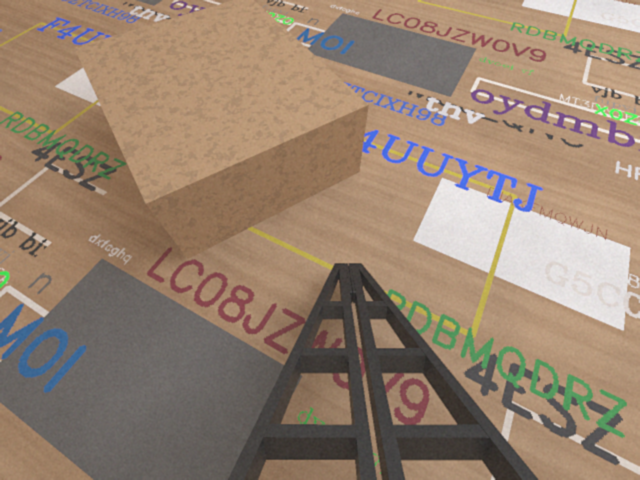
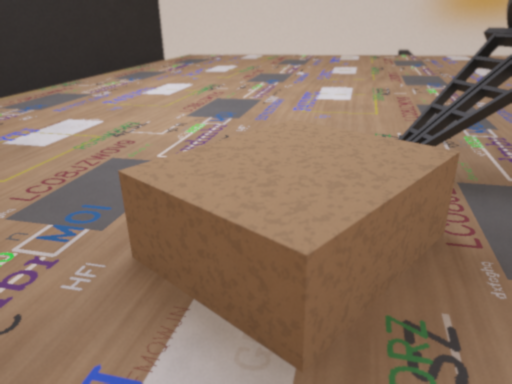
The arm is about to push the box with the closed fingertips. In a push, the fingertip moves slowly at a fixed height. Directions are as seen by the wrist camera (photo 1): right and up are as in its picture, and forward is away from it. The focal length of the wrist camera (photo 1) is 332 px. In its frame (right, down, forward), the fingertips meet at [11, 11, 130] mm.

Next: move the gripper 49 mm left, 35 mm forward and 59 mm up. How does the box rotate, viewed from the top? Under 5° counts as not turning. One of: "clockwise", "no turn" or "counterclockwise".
no turn
